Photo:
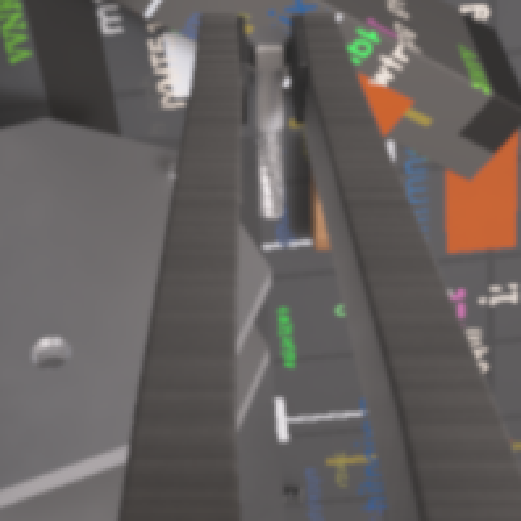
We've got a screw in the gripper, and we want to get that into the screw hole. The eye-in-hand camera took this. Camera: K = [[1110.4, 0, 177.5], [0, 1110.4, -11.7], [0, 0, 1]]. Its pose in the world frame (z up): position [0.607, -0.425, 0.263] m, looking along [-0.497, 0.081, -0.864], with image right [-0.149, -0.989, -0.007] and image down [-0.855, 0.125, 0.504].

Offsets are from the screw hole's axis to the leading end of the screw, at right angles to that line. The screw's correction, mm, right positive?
-44 mm

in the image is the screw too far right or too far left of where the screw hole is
too far right

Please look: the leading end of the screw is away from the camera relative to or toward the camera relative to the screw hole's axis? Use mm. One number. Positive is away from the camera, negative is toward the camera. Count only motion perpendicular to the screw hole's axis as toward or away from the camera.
6

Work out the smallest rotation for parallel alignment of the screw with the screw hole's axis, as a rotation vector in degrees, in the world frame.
[0, -1, -2]

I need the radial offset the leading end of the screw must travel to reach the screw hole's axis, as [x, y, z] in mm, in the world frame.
[5.8, 43.6, 8.0]

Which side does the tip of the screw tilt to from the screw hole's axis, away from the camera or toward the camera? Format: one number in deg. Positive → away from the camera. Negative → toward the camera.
-1

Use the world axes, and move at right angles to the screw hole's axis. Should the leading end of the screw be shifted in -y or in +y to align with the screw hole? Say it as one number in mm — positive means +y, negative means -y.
44

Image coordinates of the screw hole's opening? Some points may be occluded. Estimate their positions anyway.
(51, 353)

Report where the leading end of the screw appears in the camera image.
(270, 210)

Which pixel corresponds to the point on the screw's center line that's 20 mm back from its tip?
(269, 126)

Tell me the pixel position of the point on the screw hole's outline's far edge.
(52, 341)

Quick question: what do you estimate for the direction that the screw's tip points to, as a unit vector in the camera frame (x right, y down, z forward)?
[0.05, 0.87, 0.49]

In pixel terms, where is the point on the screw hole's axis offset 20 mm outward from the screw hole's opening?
(43, 280)

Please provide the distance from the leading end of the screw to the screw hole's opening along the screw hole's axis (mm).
30

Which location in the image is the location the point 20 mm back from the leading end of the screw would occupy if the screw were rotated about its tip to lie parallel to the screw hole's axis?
(273, 127)

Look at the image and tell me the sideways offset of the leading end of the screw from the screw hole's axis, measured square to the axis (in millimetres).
45
